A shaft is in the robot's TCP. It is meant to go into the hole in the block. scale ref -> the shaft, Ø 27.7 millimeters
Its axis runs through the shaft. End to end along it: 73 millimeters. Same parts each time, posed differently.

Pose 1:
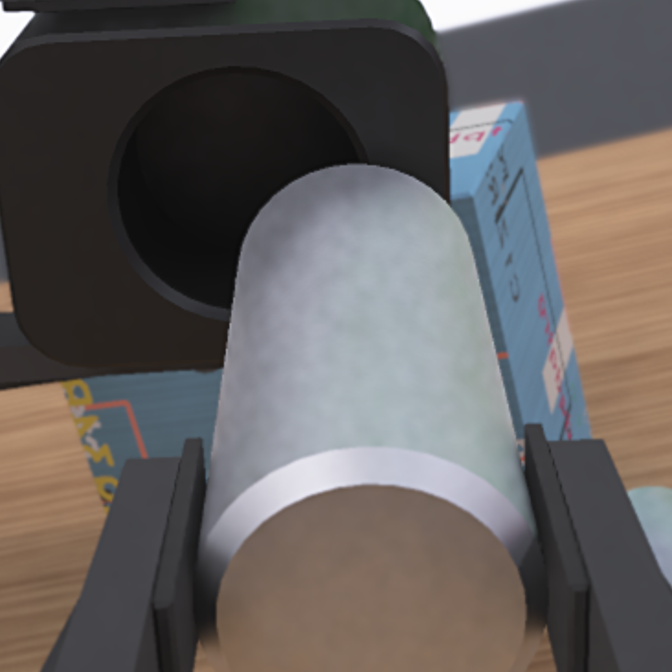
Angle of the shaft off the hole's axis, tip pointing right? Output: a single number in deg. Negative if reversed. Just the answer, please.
0
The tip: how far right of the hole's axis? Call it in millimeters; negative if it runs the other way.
13.9
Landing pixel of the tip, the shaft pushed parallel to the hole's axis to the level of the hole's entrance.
[355, 268]
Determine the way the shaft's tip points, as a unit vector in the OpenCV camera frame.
[0.00, -0.44, 0.90]

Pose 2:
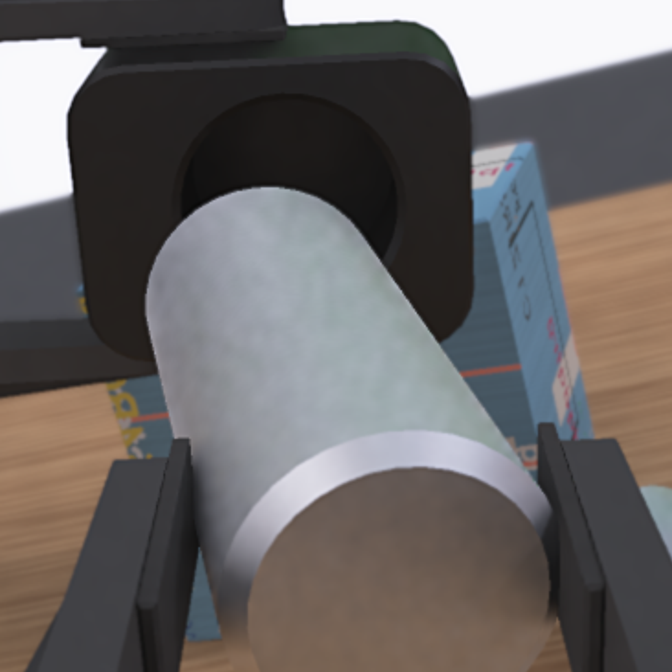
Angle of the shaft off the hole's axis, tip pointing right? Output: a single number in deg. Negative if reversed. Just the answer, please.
-11
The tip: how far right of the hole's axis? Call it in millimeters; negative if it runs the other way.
-2.2
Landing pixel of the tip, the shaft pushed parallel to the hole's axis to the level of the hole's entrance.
[269, 232]
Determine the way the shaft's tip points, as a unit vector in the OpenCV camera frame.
[-0.18, -0.39, 0.90]

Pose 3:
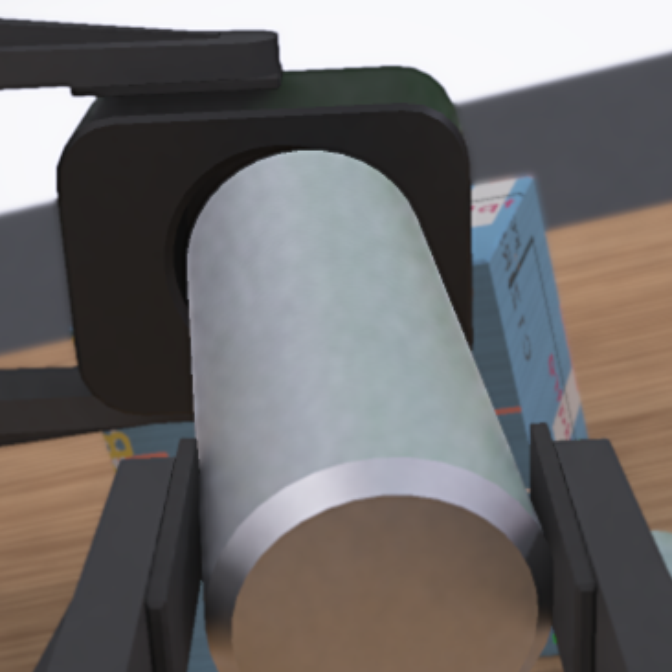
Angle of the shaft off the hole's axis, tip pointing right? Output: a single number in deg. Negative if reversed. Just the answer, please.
-6
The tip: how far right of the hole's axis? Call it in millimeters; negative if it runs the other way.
2.5
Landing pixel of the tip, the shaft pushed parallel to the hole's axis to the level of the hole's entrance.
[307, 213]
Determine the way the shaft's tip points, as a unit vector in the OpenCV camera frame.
[-0.09, -0.47, 0.88]

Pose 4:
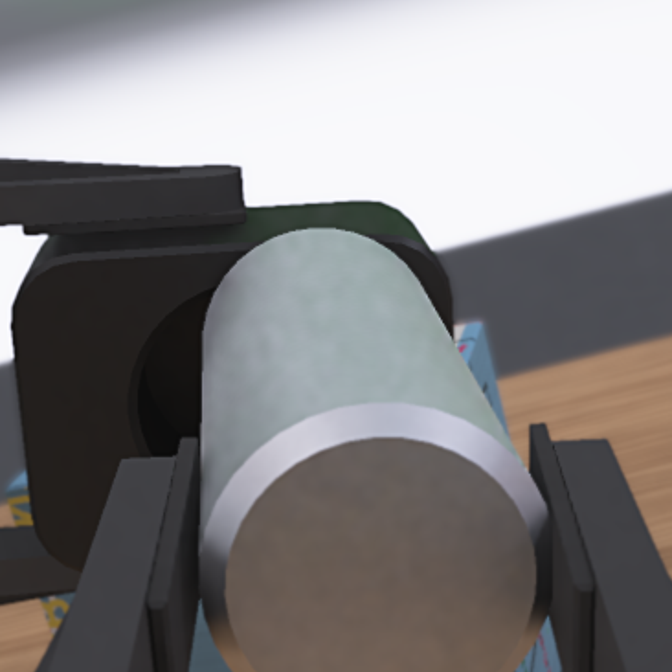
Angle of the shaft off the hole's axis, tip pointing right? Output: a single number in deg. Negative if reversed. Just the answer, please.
0
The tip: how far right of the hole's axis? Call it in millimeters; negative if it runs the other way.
8.7
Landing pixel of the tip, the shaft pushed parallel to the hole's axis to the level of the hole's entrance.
[318, 338]
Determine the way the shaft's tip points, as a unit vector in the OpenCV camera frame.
[-0.07, -0.30, 0.95]

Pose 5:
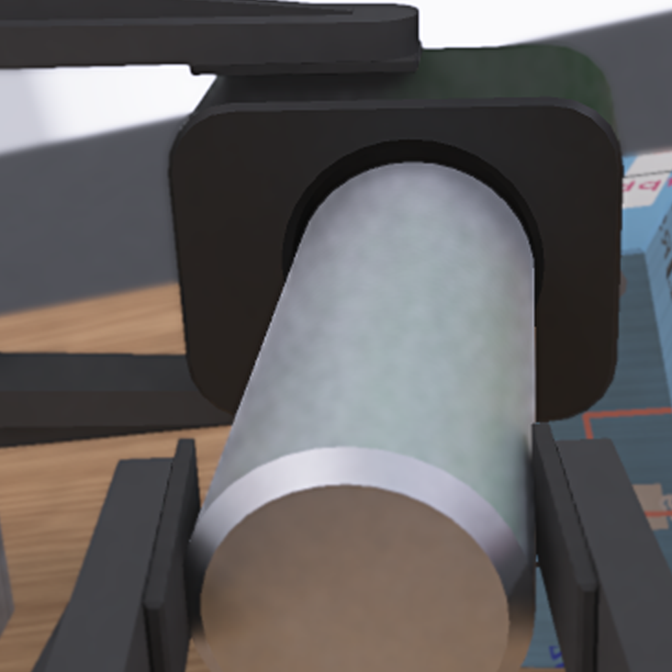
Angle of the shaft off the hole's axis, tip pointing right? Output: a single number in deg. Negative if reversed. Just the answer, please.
0
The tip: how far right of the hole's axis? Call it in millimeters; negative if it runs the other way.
0.5
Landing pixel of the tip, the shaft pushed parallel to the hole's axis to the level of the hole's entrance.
[416, 265]
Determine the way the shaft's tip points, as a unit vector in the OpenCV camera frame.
[0.12, -0.44, 0.89]

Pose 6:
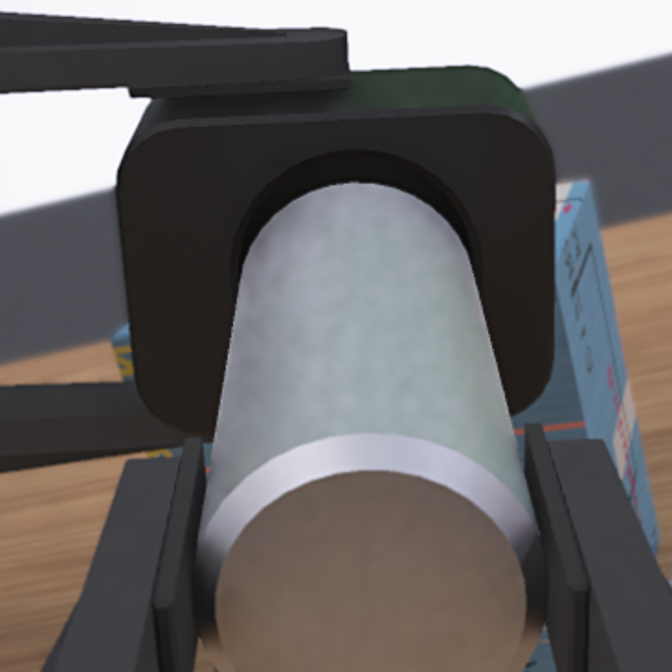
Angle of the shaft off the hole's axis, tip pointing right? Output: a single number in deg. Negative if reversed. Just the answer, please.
0
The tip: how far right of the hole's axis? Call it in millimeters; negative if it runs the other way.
0.0
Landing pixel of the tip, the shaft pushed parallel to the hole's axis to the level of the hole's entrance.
[356, 274]
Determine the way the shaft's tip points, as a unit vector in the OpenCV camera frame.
[0.01, -0.40, 0.92]

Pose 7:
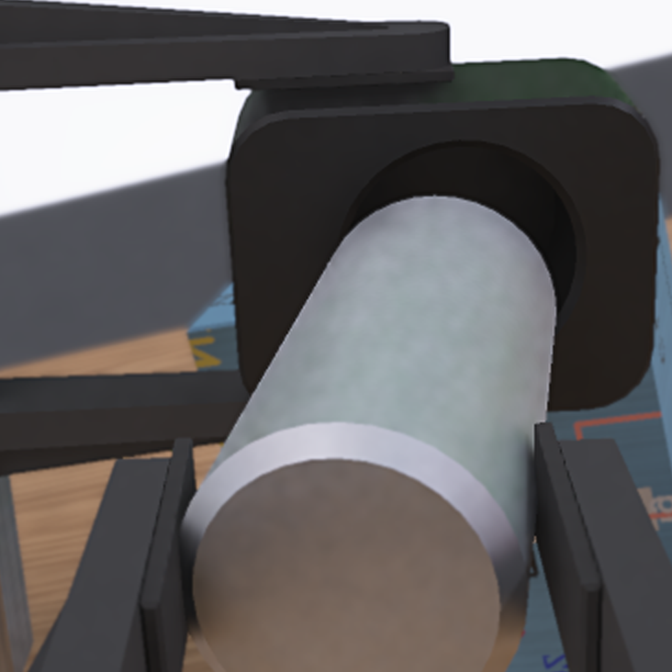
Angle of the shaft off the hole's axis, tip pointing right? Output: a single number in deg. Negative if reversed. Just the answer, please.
9
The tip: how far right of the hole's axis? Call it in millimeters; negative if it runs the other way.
-3.7
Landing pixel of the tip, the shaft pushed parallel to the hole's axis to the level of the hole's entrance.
[433, 277]
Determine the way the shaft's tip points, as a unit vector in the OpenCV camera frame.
[0.17, -0.37, 0.92]
